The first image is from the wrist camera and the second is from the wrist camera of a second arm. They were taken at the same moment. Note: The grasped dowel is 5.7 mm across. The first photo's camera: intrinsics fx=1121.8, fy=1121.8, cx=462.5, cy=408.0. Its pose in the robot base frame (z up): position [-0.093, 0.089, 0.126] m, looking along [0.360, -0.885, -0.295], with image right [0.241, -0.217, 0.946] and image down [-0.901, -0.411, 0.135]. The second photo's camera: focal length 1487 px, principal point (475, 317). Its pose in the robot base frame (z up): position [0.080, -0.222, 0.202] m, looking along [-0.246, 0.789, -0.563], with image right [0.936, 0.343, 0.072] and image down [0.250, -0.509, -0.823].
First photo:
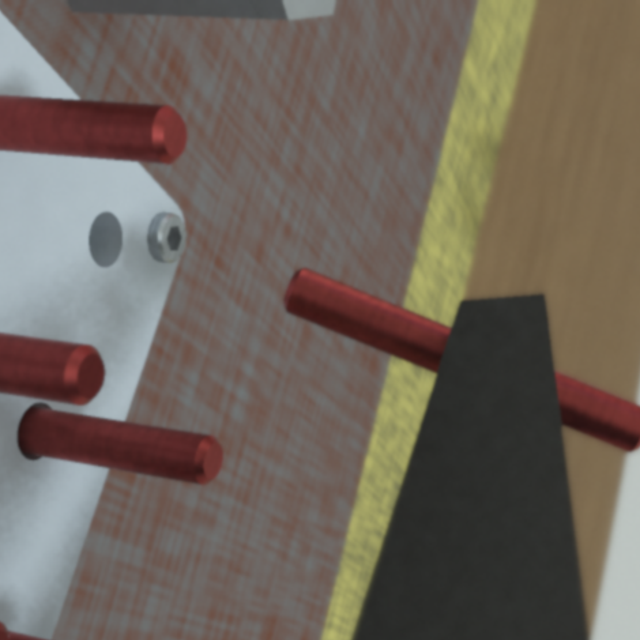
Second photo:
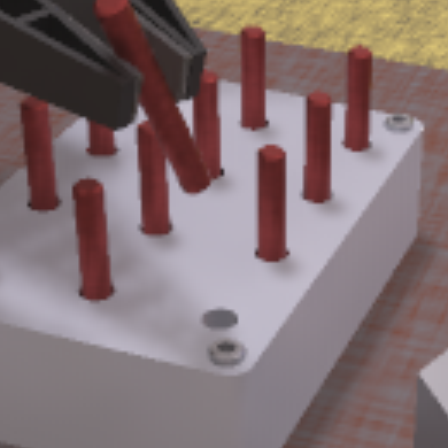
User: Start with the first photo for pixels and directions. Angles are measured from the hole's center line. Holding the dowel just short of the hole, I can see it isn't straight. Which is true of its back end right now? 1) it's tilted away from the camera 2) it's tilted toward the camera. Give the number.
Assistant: 1

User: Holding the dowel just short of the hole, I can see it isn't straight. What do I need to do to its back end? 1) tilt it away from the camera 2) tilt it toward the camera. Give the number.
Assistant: 2

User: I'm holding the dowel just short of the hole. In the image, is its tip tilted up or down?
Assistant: Up

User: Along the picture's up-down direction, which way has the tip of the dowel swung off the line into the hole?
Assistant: Upward

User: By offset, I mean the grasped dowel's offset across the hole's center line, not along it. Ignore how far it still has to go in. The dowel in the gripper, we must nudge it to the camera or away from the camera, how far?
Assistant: Away from the camera, 3.1 mm.

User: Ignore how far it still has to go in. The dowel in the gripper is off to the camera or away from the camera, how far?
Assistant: To the camera, 3.1 mm.

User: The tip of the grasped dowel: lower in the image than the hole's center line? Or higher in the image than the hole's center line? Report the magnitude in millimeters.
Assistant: Lower, 3.3 mm

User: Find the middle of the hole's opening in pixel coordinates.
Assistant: (106, 239)

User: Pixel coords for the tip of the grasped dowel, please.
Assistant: (290, 287)

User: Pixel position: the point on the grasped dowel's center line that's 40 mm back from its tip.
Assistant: (609, 418)

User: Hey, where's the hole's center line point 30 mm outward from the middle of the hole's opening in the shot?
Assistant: (324, 262)

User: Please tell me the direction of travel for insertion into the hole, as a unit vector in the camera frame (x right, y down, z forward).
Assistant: [-0.95, -0.13, 0.29]

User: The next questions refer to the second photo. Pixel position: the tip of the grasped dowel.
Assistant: (197, 185)

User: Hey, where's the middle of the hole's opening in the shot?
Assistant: (219, 319)

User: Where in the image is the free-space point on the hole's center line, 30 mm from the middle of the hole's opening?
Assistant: (215, 180)

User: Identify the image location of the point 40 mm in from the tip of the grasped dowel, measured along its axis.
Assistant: (118, 20)

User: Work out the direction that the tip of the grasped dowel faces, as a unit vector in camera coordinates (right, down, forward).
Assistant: [0.17, 0.58, 0.79]

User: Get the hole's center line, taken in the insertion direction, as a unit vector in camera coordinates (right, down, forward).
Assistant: [-0.07, 0.82, 0.56]

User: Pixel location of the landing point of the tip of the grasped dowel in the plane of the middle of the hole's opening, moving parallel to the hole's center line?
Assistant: (202, 310)

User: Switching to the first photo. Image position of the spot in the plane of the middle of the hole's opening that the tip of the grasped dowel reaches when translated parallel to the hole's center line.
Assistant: (88, 264)
